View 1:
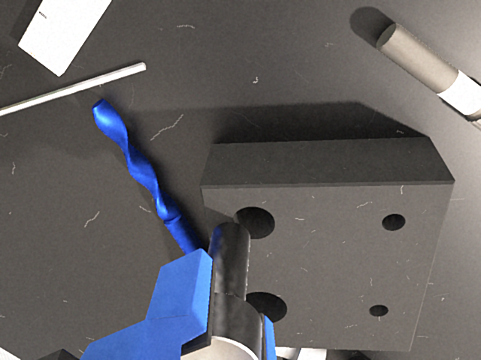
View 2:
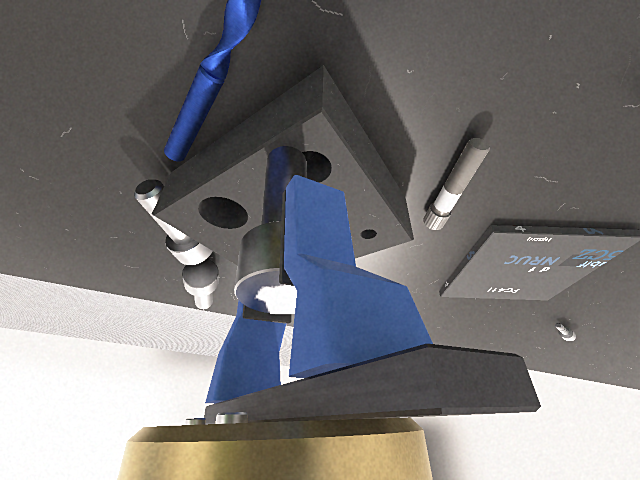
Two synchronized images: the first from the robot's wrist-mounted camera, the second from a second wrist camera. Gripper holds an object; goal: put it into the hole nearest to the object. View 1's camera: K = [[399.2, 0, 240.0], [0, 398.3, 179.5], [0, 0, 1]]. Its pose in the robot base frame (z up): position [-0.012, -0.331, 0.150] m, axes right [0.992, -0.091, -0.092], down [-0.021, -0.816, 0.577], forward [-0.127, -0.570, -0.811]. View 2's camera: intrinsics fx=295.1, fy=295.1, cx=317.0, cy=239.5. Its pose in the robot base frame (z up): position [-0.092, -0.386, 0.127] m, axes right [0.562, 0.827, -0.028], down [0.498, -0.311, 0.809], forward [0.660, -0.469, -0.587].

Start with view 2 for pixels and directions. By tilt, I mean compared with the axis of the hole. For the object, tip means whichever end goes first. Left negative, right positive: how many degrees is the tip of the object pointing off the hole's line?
-4°
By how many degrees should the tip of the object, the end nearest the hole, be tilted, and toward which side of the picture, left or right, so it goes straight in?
4° to the right
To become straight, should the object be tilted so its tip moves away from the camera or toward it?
It should be tilted so its tip moves toward the camera.
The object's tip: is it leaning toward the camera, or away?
away
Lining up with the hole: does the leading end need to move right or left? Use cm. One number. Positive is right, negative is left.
1.01
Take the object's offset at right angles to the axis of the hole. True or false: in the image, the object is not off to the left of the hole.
False
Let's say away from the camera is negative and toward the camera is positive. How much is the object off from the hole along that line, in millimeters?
+3.4 mm
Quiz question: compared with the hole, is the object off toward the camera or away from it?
Toward it
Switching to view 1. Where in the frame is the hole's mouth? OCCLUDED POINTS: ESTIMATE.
(253, 223)
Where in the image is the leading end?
(231, 234)
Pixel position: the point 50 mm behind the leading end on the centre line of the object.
(216, 340)
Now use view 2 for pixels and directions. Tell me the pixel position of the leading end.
(286, 159)
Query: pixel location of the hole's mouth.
(310, 168)
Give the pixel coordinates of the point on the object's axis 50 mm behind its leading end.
(284, 266)
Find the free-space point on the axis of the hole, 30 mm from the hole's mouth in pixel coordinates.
(307, 225)
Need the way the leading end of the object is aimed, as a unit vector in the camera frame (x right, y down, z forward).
[-0.05, -0.80, 0.60]
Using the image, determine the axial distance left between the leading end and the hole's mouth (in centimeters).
0.06 cm
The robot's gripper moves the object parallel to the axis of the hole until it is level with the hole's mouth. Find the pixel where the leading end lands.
(286, 158)
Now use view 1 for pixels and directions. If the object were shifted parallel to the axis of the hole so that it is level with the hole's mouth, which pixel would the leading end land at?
(231, 233)
